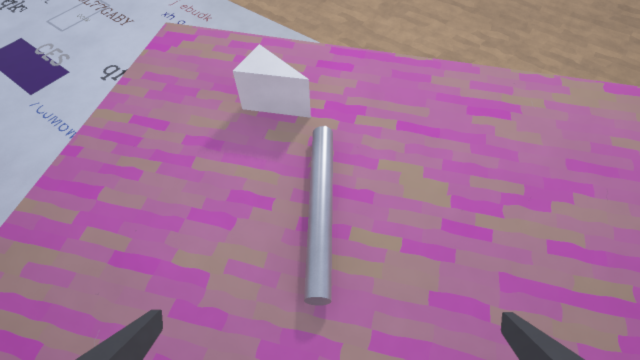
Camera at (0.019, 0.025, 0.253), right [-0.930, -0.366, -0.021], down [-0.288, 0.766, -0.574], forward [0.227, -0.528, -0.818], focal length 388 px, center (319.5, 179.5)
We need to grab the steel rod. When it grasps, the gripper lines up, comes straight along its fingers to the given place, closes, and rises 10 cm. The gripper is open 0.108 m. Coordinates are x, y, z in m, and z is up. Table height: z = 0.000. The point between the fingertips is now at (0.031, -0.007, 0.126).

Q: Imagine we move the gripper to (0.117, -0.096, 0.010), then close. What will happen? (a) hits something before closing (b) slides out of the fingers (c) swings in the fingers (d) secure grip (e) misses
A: d
